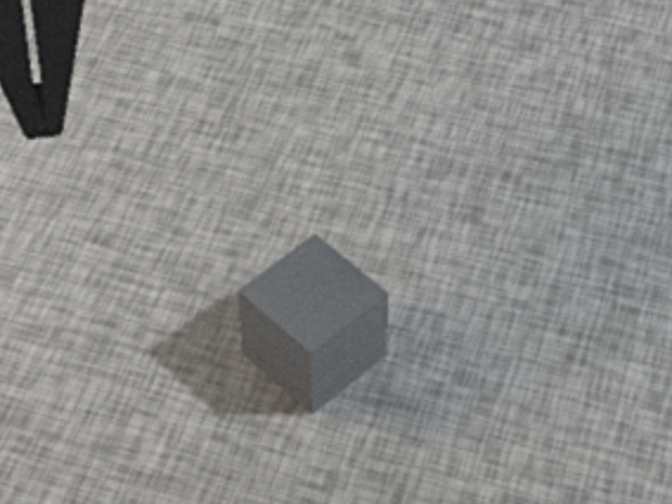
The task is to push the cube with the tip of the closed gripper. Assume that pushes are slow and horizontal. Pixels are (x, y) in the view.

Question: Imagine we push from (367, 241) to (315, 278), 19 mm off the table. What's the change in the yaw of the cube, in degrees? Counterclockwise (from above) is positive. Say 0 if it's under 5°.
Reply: 18
